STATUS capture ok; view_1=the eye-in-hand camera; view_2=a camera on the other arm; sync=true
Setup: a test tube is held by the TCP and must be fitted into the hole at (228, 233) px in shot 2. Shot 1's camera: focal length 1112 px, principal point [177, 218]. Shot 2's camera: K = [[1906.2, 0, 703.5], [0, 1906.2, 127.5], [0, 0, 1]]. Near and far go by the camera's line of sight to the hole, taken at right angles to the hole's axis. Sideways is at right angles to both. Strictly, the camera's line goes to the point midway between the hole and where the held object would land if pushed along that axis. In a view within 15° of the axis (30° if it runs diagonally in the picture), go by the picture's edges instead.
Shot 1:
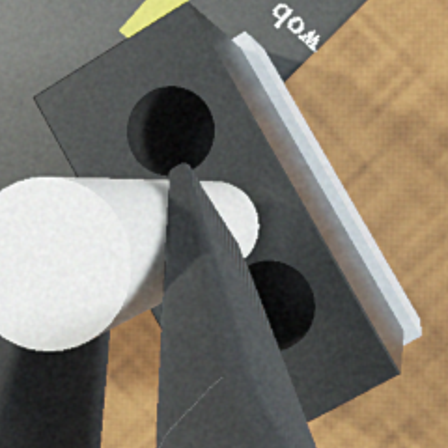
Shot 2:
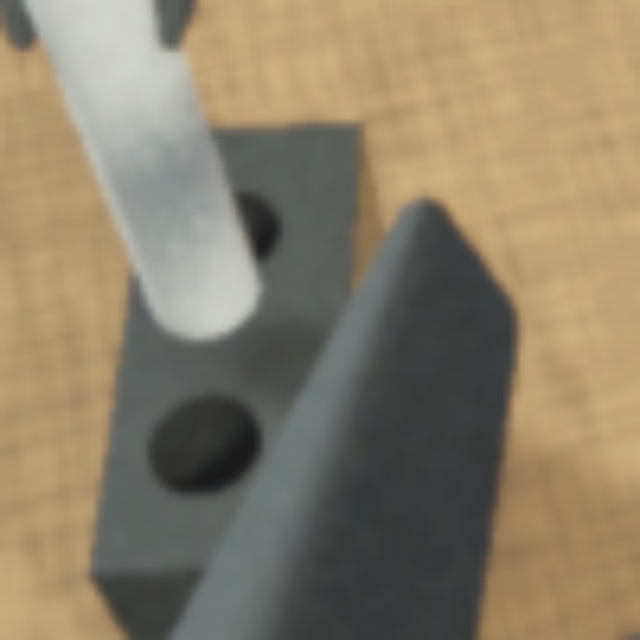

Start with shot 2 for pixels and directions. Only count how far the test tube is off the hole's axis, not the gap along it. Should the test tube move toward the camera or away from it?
away
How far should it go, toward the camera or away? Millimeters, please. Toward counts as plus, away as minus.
-17.9 mm
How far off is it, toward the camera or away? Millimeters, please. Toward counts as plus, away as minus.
+17.9 mm
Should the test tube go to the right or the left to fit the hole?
It should go to the right.
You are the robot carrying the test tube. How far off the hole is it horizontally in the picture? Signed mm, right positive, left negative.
-6.7 mm
